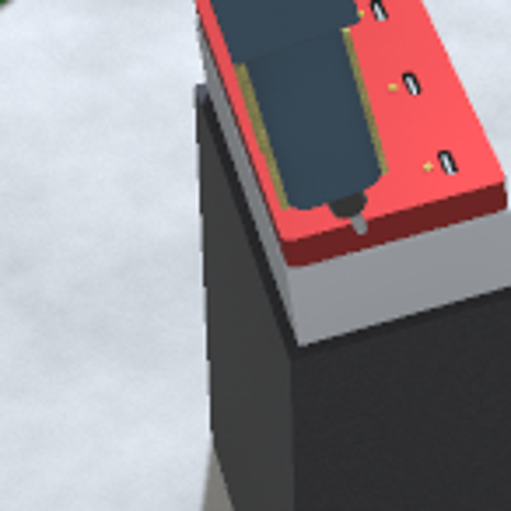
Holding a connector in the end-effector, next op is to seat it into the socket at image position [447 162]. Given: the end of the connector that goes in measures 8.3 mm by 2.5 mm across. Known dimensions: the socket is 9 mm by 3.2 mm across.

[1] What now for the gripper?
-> Tilt the connector's rear end 14 deg to the right and 4 deg away from the viewer, pivoting on its tip. Shift the connector 20 mm to the right and 25 mm away from the viewer. Then push it straight in.

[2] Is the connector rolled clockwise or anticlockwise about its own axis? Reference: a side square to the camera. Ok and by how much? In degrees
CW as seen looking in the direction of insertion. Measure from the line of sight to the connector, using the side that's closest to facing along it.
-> Can't tell exactly from this view: somewhere between 15 deg clockwise and 18 deg anticlockwise. A closer look or another angle would help.

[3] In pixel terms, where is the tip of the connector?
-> (358, 221)

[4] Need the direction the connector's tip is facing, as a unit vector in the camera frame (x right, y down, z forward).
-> [0.29, 0.75, 0.59]

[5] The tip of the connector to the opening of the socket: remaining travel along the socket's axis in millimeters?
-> 9 mm

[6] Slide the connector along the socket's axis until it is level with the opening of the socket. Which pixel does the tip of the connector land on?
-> (364, 254)

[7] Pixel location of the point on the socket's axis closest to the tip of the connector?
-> (443, 129)

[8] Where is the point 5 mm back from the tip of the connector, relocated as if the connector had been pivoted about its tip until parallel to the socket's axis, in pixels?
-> (356, 203)

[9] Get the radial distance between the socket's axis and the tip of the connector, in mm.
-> 33
